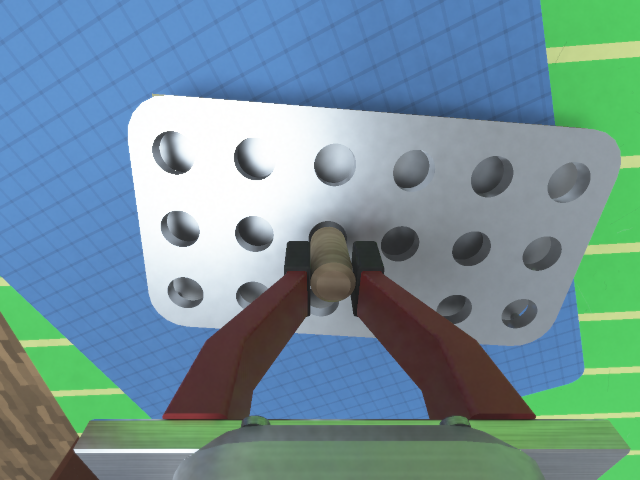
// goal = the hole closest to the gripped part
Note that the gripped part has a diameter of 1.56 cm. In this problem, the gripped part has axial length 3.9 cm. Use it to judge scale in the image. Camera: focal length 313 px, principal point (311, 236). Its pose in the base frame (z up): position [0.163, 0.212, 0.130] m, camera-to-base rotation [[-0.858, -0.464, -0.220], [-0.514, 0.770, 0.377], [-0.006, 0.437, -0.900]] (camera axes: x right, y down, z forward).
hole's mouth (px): (327, 239)
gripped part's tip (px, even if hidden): (327, 241)
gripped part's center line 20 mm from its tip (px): (330, 260)
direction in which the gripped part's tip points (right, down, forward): [0.00, -0.37, 0.93]
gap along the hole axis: 0.2 mm
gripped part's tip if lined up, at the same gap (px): (327, 239)
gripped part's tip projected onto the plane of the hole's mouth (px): (327, 241)

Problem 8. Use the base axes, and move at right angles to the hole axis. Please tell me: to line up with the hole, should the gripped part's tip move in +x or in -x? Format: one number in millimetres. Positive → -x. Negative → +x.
-0.5

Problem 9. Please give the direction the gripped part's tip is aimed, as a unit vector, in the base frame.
[-0.03, 0.07, -1.00]

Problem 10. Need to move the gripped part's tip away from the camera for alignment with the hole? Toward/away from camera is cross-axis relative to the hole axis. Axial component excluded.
no

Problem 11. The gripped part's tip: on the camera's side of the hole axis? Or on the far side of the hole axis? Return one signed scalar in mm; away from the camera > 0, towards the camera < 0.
0.9

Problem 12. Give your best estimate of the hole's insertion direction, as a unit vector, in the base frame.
[-0.03, 0.07, -1.00]
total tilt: 0°
